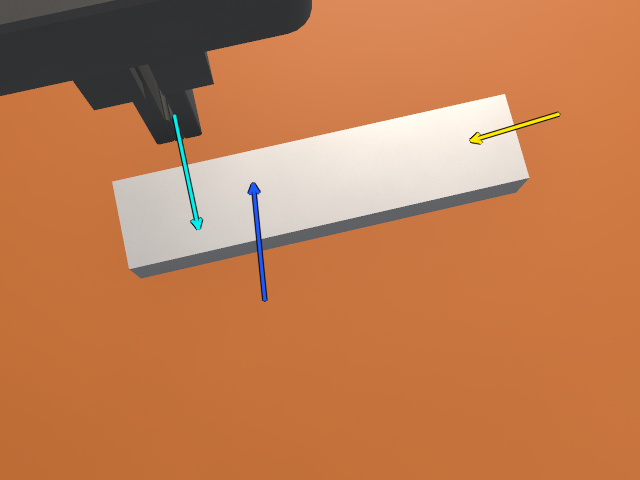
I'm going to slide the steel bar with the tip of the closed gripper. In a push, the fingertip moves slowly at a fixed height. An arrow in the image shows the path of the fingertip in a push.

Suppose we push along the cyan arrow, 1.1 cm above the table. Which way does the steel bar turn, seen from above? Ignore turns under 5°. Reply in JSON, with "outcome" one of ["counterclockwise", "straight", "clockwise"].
{"outcome": "counterclockwise"}

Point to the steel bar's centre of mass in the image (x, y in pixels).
(320, 187)
